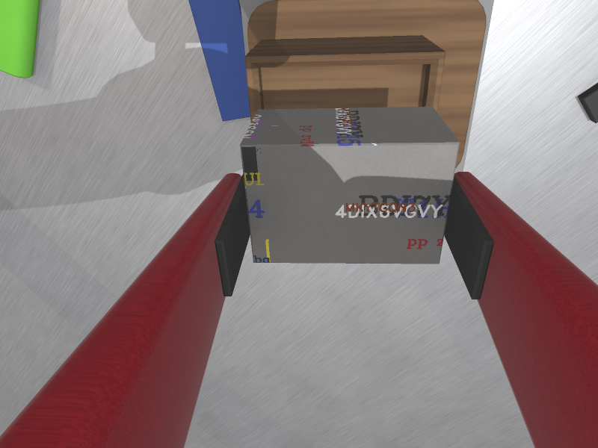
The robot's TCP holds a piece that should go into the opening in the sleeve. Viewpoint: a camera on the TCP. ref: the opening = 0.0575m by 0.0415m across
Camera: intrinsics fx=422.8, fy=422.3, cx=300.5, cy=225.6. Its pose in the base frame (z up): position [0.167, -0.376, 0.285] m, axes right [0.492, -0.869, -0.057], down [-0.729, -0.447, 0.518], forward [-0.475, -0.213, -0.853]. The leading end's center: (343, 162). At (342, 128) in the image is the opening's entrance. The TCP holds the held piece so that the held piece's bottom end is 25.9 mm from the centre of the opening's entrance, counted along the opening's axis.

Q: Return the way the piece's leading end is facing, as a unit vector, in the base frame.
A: [0.00, 0.00, -1.00]

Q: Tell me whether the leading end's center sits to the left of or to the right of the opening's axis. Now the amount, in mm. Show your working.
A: Leading end at (343, 162), opening at (342, 128)
Gap along the axis ≈ 25.9 mm
Pushed straight in, it lands at (341, 134)
Its miss has a component of 1.7 px left
Scale that way ≈ 2.82 px/mm
Offset = 1.7 / 2.82 = 0.6 mm
=> 0.6 mm left

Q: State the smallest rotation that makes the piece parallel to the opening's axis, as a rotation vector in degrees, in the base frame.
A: [0, 0, 0]

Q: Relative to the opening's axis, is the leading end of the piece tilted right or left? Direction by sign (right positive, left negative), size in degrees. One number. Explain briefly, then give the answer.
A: Leading end at (343, 162)
20 mm back along its center line: (345, 191)
If it were straight, that would be at (345, 191)
The difference has a component of 0.0 px right
At about 3.79 px/mm, that's 0.0 / 3.79 = 0.0 mm
Its back end leans asin(0.0 / 20) = 0° that way
=> 0

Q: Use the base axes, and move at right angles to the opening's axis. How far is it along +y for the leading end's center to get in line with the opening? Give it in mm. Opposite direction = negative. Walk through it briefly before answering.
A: Move right ≈ 0.6 mm, along [0.60, -0.80, 0.00]
Move to the far side ≈ -2.1 mm, along [-0.80, -0.60, 0.00]
y: 0.6 × -0.8 + -2.1 × -0.6 = 0.8 mm
=> 0.8

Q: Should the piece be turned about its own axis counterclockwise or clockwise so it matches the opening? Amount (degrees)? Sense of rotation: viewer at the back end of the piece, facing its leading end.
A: 0°

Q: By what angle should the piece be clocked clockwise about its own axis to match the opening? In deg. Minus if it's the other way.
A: 0

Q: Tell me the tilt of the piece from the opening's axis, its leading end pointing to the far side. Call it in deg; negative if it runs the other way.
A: 0

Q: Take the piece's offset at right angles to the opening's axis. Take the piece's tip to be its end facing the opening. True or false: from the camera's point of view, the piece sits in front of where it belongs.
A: False

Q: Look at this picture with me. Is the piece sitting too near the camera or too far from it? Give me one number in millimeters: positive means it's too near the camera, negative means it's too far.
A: -2.1 mm
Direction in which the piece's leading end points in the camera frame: [0.06, -0.52, 0.85]
